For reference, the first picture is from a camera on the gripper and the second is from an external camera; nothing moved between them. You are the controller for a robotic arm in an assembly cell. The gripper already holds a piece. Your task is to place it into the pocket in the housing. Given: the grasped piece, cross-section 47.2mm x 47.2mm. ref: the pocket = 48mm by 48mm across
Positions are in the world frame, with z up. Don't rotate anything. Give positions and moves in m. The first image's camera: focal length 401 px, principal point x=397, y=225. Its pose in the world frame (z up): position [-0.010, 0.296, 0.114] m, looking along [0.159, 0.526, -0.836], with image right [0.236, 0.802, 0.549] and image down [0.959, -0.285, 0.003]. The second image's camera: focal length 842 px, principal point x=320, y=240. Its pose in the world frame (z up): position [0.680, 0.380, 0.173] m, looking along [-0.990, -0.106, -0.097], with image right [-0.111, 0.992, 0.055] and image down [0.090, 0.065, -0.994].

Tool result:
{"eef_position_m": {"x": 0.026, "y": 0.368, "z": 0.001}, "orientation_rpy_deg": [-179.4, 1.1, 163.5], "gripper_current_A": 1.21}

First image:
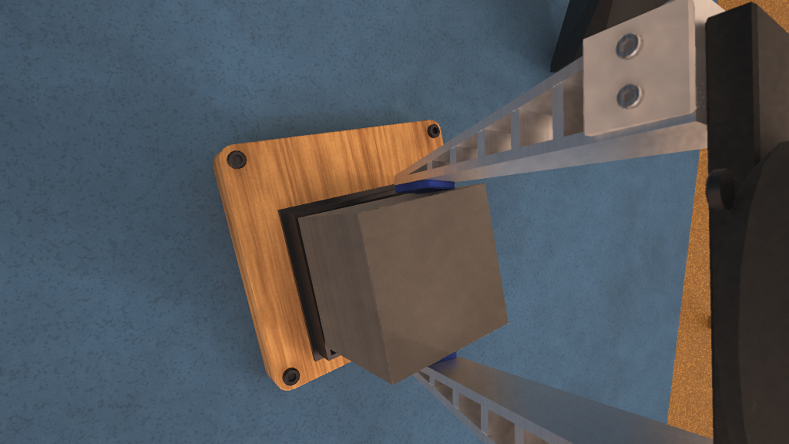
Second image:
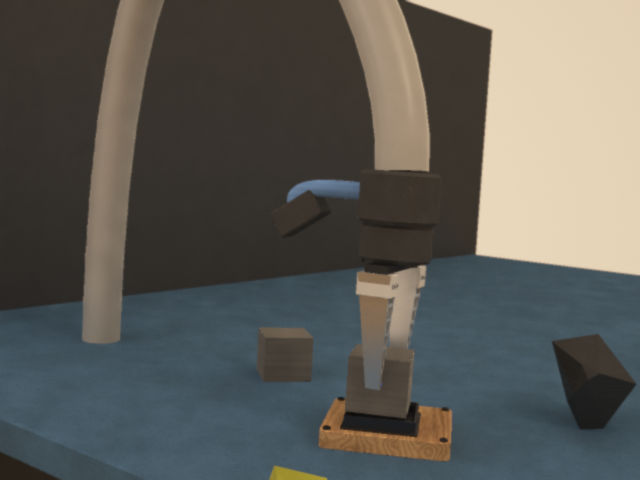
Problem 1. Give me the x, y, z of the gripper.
{"x": 0.026, "y": 0.368, "z": 0.001}
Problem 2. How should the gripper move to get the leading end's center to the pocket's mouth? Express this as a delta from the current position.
{"x": 0.002, "y": 0.004, "z": -0.001}
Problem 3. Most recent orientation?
[-179.4, 1.1, 163.5]
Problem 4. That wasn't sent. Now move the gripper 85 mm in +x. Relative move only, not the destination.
{"x": 0.085, "y": 0.000, "z": 0.000}
